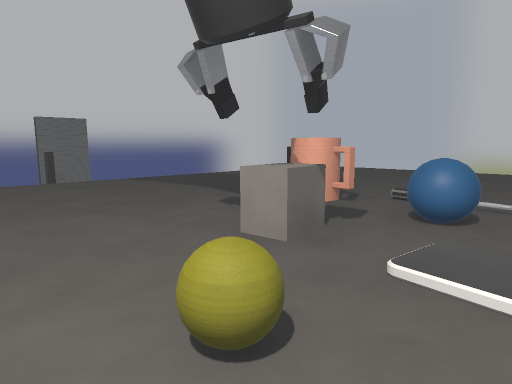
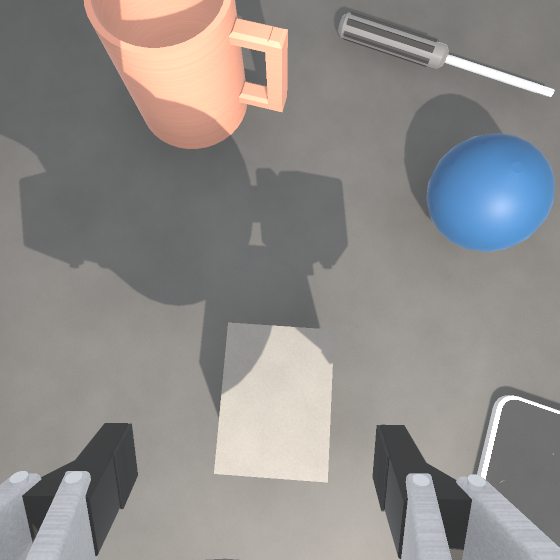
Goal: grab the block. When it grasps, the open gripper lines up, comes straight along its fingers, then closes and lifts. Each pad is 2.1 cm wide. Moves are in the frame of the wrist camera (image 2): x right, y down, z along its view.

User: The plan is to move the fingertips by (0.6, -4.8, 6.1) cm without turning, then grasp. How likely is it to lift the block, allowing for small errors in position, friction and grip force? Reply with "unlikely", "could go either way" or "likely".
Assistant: could go either way
